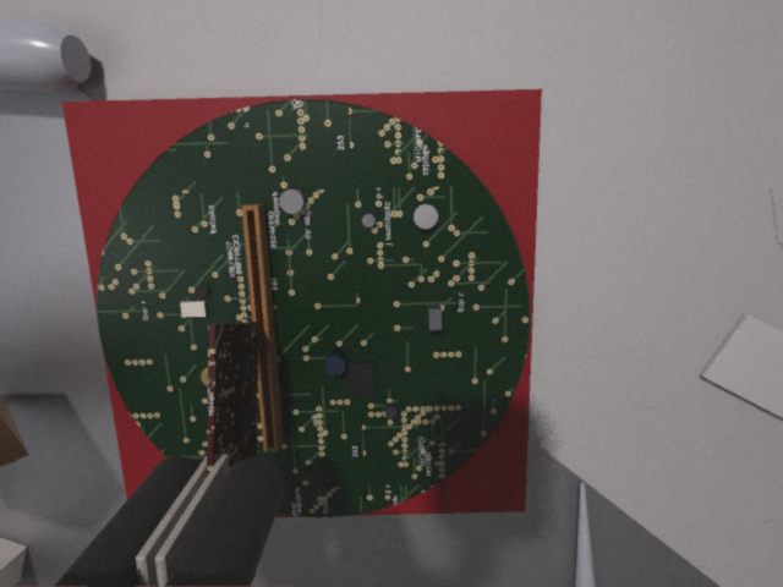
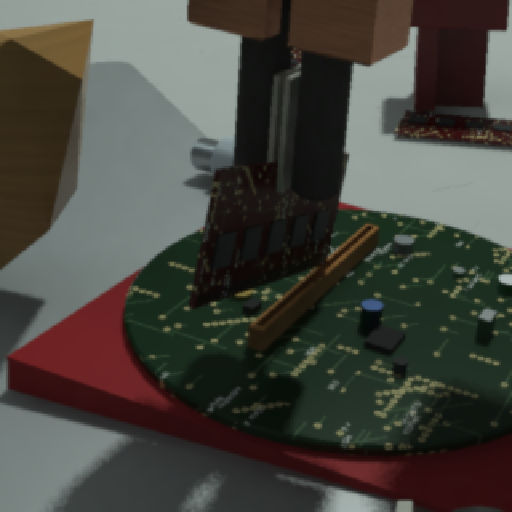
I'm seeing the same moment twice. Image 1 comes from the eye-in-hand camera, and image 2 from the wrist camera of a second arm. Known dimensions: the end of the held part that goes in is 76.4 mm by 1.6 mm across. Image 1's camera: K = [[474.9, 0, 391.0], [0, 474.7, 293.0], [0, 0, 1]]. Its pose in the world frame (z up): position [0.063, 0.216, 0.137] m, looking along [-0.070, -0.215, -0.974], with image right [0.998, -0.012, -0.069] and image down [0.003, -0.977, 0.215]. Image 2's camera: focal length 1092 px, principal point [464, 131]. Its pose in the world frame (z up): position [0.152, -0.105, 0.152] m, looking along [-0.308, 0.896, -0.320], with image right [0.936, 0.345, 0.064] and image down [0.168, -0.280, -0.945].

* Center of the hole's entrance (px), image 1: [261, 335]
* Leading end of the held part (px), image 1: [254, 447]
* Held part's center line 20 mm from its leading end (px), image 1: [232, 468]
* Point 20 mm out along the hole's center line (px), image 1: [241, 358]
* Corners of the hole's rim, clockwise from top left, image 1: [246, 213], [254, 213], [274, 445], [267, 445]
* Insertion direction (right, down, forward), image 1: [0.00, -0.21, 0.98]
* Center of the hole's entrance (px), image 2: [320, 270]
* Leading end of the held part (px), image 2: [265, 283]
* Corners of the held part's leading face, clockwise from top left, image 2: [191, 306], [319, 263], [324, 265], [197, 308]
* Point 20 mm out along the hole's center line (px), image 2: [326, 212]
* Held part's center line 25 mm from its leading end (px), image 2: [282, 198]
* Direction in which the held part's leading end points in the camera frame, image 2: [-0.21, 0.97, 0.10]
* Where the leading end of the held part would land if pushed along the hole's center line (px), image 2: [263, 313]
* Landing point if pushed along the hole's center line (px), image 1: [263, 431]
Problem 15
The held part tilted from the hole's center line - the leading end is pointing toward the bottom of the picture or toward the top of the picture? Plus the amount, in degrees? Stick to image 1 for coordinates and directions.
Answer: Down, 15°
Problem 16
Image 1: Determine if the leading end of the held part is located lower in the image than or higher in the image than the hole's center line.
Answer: Lower
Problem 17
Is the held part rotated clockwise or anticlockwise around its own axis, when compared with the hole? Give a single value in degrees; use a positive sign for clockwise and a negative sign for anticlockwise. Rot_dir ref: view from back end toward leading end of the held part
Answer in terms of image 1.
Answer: 1
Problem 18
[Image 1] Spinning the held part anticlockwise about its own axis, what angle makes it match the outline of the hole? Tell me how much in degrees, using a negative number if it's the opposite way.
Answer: 1
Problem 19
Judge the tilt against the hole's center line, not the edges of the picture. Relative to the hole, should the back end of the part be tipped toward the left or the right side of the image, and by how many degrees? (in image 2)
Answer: Toward the left side, 7 degrees
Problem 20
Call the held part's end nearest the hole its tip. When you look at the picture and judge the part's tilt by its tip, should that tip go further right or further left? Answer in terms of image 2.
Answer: The tip should go further right.
